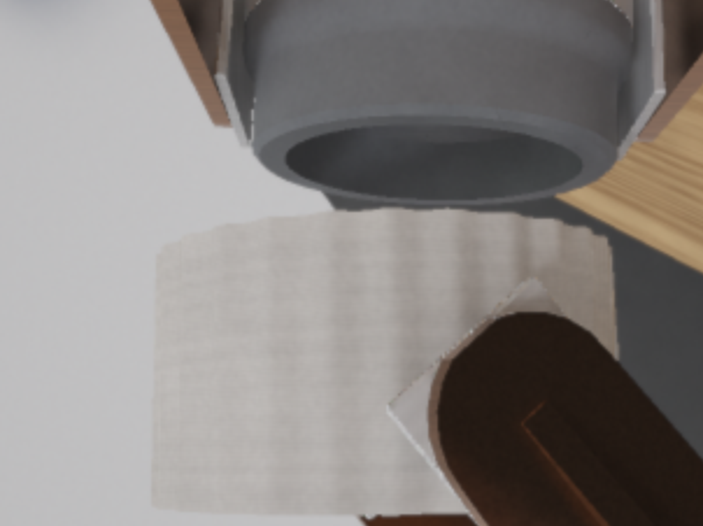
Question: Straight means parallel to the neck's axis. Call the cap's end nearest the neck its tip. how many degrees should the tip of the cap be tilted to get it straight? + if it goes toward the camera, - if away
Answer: +2°
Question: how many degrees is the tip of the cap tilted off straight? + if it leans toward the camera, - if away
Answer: -2°
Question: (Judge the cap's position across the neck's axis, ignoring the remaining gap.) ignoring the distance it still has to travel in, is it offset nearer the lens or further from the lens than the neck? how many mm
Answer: nearer the lens, 9 mm
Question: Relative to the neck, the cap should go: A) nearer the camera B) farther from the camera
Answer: B
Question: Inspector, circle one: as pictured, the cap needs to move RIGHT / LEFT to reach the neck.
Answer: Right
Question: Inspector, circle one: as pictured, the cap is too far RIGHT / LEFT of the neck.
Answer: Left
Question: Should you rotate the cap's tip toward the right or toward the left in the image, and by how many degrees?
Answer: Toward the right, 3°
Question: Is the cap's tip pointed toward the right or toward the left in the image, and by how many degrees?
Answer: Toward the left, 3°
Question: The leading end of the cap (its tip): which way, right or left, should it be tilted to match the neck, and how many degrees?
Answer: Right, 3°
